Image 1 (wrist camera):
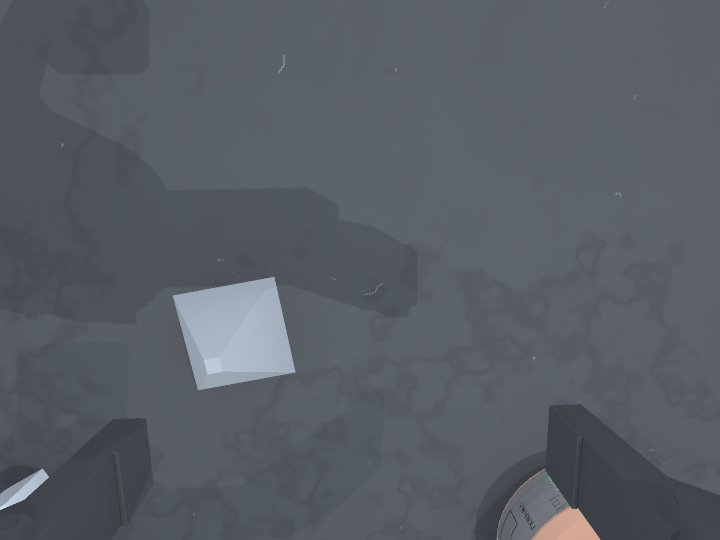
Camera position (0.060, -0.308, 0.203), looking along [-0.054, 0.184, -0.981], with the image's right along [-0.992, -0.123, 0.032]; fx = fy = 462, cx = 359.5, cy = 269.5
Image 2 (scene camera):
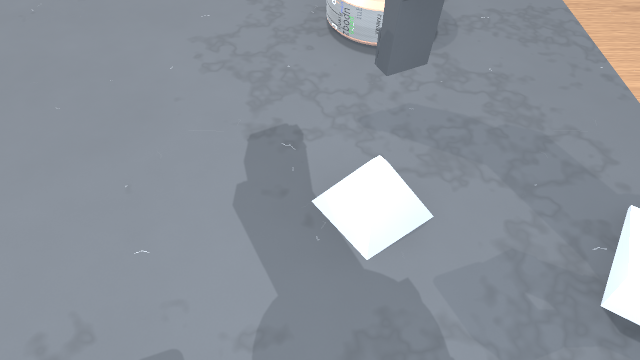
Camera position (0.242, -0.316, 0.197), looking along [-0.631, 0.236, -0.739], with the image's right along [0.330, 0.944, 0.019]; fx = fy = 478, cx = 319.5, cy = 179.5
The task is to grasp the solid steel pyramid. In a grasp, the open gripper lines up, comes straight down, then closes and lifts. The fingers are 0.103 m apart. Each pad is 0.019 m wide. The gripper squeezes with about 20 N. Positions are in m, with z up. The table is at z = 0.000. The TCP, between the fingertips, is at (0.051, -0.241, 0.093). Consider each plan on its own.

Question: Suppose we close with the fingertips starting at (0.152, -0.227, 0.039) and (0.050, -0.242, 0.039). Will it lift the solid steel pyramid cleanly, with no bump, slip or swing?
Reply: No.

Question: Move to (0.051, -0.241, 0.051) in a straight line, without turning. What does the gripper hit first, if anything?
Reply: Nothing
